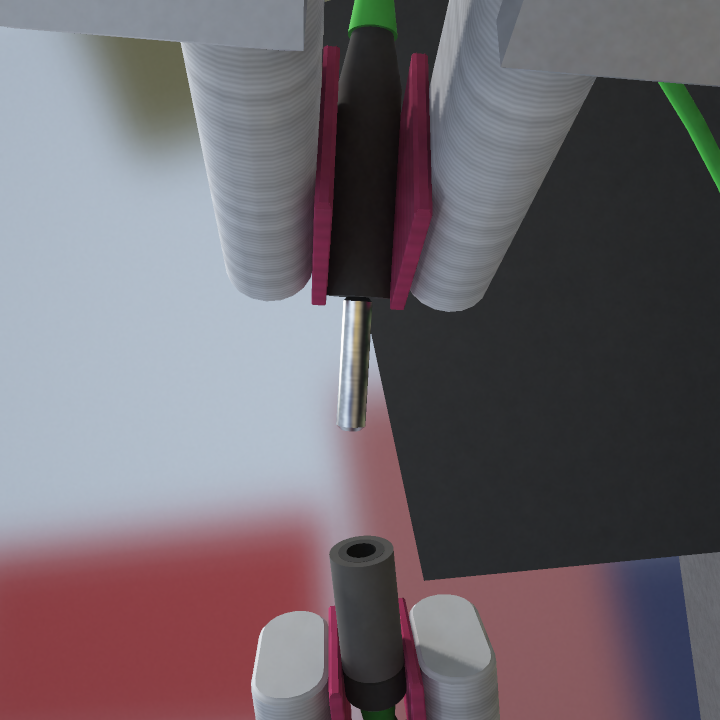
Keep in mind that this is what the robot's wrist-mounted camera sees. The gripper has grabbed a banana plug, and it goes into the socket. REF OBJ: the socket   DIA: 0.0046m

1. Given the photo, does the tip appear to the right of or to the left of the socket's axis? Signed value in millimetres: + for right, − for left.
0

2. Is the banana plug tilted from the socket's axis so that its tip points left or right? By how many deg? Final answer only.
left, 9 degrees

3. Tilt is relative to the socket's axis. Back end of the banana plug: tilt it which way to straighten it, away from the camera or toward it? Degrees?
Toward the camera, 7°

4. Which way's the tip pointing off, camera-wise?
Toward the camera.

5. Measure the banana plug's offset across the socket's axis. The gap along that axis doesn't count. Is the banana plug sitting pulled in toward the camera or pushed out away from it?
Pulled in toward the camera, 6 mm.

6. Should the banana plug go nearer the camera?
No

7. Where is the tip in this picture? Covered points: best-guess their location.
(350, 429)

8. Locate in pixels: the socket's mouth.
(361, 550)

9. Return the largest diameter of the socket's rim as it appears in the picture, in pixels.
30 px

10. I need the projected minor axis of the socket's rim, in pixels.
14 px

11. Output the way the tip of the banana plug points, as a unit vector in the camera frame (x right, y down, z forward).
[-0.06, 1.00, 0.06]

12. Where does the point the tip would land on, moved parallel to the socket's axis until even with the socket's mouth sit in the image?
(365, 571)
